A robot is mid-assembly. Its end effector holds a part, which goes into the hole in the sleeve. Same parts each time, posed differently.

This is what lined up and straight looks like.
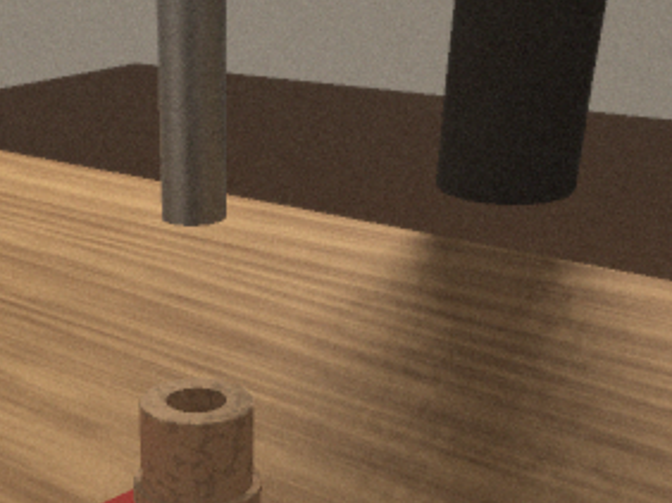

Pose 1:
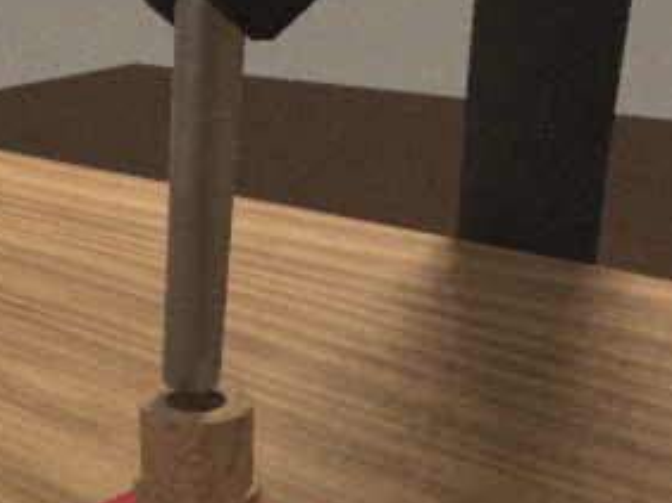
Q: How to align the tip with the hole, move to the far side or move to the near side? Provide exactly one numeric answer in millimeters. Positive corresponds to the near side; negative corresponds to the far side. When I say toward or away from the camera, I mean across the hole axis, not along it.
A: 6
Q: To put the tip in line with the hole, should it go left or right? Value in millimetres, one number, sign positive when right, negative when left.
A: 1
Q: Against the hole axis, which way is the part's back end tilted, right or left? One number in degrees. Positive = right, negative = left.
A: 3
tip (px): [191, 377]
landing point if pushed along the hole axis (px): [191, 389]

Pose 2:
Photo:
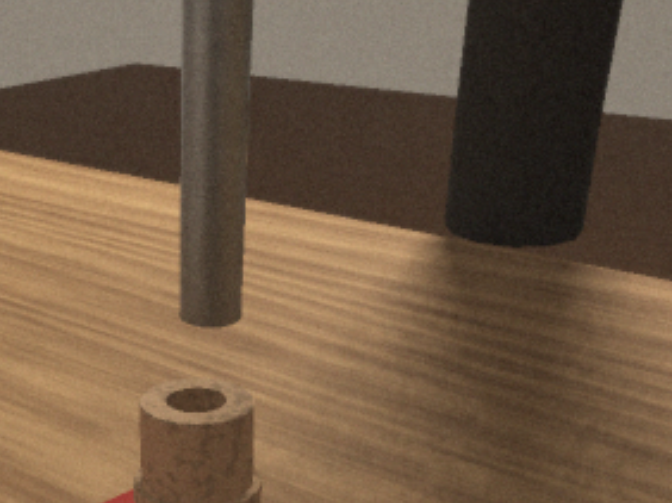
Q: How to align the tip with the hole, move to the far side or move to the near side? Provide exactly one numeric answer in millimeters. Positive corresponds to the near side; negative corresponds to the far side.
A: -1
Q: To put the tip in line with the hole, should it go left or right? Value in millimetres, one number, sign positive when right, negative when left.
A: -3
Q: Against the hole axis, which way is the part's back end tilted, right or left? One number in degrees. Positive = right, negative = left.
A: 2
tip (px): [210, 315]
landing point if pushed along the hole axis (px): [210, 401]

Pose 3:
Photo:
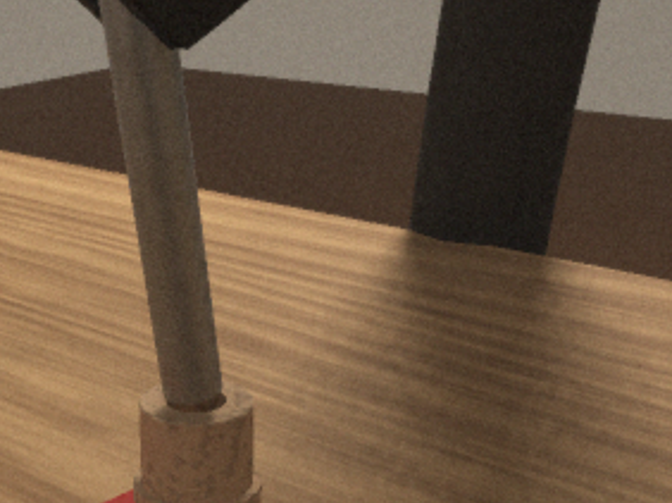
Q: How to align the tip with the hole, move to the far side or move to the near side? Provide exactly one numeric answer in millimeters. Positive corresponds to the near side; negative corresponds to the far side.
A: -3
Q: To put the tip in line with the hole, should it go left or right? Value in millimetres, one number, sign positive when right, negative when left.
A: 1
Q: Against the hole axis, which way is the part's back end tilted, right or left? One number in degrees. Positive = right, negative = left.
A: -7
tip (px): [192, 388]
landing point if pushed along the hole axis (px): [192, 404]

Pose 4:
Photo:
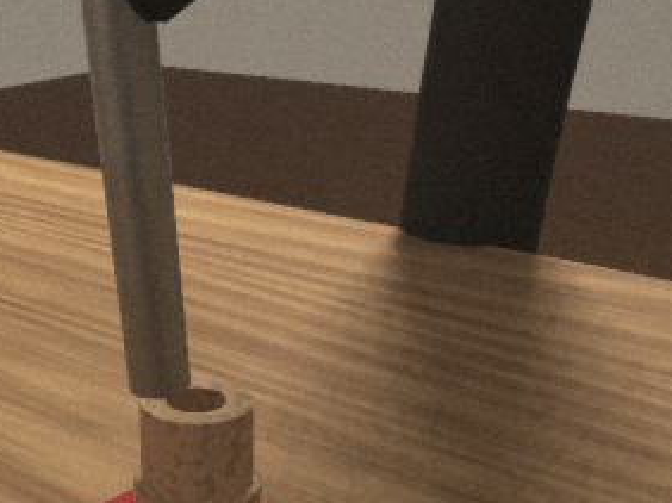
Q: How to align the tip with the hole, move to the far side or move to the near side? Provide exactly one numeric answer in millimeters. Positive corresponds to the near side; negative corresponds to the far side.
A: -10
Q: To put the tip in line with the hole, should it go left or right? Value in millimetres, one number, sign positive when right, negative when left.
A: 8
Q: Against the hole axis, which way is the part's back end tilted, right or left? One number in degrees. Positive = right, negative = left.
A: -4
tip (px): [160, 385]
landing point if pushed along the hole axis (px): [161, 419]

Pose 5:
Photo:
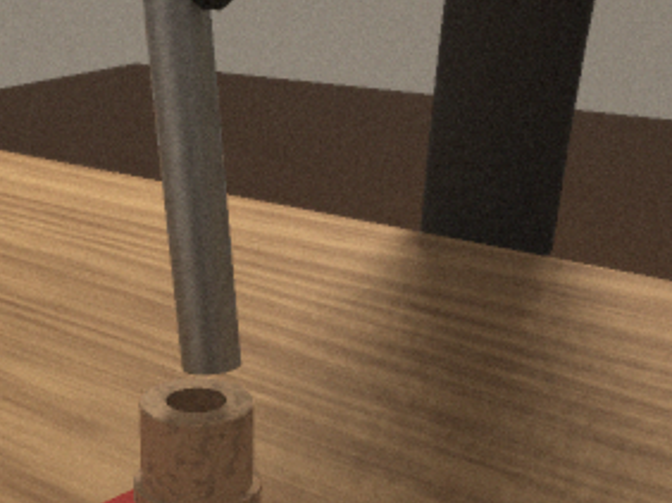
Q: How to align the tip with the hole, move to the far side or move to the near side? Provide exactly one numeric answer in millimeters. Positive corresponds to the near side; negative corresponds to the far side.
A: 2
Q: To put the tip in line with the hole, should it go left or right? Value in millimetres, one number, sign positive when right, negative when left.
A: -4
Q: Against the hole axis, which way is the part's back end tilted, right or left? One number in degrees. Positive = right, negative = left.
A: -5
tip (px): [211, 366]
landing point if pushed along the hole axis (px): [211, 395]

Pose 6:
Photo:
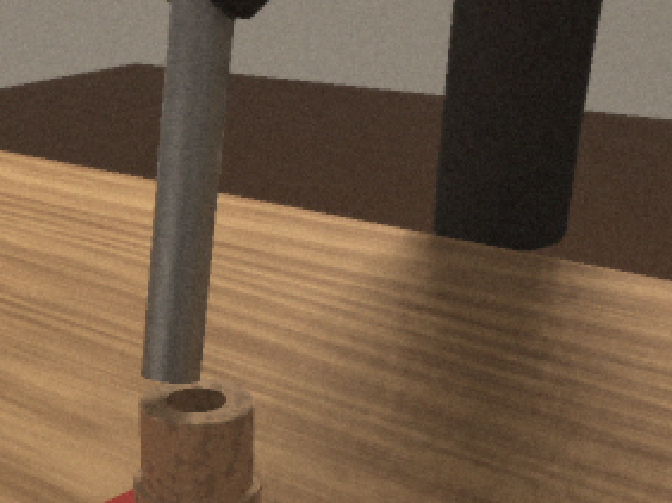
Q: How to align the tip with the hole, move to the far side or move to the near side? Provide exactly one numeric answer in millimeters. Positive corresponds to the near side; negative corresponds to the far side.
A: 1
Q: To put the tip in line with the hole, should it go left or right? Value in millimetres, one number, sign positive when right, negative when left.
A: 6
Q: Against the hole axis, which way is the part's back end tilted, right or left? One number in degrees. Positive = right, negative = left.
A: 6
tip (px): [170, 377]
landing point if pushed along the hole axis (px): [170, 398]

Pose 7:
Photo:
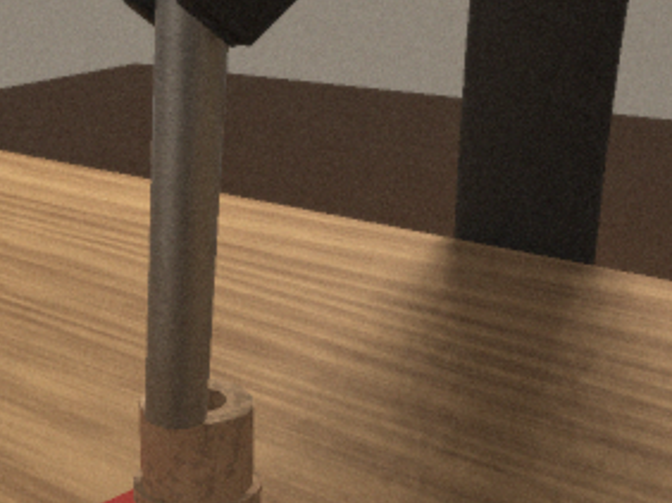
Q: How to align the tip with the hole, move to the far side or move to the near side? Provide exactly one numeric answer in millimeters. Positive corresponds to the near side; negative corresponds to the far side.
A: -14
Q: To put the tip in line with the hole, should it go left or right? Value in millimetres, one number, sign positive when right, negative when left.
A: 5
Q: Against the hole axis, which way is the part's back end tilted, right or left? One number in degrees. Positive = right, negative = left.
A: 3
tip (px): [175, 415]
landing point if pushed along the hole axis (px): [175, 426]
